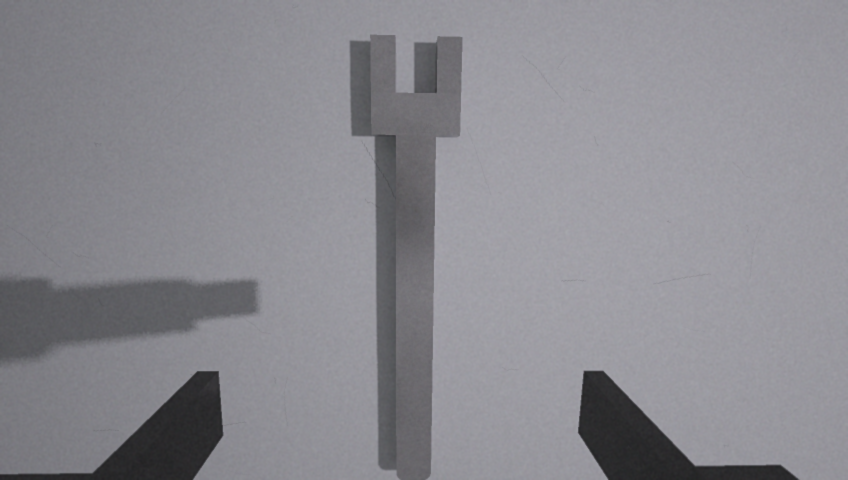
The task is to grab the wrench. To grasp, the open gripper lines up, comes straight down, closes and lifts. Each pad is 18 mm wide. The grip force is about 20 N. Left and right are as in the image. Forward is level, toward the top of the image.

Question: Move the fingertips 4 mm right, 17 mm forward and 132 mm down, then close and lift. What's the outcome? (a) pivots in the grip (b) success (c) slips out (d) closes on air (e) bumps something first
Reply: b

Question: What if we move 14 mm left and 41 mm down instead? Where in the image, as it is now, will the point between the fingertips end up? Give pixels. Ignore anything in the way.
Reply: [367, 338]

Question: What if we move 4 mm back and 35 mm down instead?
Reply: [405, 354]

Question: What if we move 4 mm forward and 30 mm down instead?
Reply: [404, 341]

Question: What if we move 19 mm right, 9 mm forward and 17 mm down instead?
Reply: [467, 341]

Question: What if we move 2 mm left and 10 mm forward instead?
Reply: [395, 367]

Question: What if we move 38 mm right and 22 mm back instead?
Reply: [540, 467]

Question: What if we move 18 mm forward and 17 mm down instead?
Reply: [404, 315]

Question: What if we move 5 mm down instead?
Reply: [404, 390]
